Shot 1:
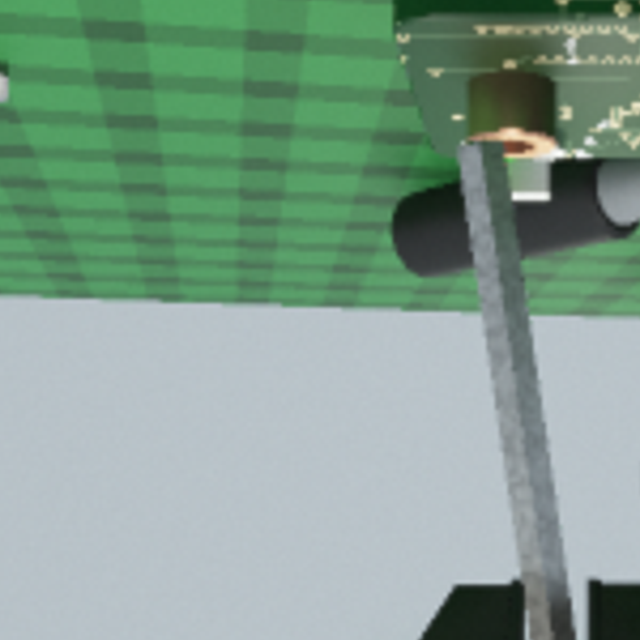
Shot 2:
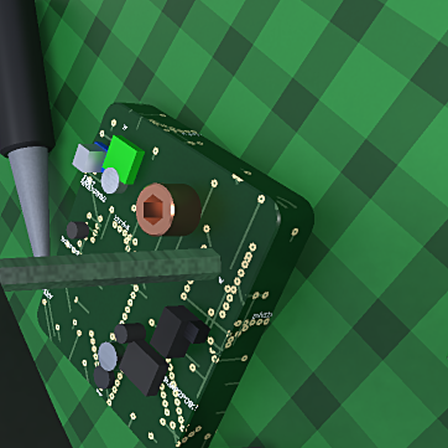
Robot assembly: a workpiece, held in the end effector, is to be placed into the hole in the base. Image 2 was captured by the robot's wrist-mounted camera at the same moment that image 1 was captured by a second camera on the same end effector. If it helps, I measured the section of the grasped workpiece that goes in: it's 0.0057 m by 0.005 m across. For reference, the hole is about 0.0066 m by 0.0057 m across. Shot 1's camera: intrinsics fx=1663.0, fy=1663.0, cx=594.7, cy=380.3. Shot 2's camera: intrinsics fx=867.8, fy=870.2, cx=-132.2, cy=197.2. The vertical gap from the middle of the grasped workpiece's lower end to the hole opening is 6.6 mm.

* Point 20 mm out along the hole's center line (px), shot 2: [75, 209]
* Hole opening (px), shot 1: [512, 147]

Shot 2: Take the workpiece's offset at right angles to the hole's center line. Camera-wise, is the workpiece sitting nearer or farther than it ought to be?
nearer
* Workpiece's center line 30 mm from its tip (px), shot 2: [60, 271]

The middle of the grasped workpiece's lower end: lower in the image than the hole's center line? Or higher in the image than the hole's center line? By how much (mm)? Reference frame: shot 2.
Lower, 10.6 mm

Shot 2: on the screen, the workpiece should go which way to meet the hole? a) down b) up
b

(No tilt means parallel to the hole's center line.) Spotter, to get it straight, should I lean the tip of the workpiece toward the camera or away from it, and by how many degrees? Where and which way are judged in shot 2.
Away from the camera, 12.9°

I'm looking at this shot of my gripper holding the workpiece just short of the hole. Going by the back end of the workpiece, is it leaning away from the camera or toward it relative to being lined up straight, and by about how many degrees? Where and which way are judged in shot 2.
Away from the camera, 12.9°
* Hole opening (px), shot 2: [153, 209]
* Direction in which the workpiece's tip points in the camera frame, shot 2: [0.98, -0.03, 0.20]
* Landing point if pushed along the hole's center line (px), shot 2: [240, 262]

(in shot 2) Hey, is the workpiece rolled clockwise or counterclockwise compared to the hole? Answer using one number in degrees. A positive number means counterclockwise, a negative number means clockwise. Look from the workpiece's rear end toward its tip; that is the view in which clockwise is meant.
0.0
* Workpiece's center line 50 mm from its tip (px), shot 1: [547, 598]

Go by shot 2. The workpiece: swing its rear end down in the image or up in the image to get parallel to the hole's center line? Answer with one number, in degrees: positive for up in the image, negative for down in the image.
1.8

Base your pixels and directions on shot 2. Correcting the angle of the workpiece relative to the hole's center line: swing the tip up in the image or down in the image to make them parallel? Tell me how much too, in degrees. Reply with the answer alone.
Down, 1.8°
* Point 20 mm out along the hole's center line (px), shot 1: [511, 306]
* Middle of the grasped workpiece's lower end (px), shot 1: [480, 142]
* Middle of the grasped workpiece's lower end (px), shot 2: [214, 263]
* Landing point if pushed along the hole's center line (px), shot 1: [480, 82]
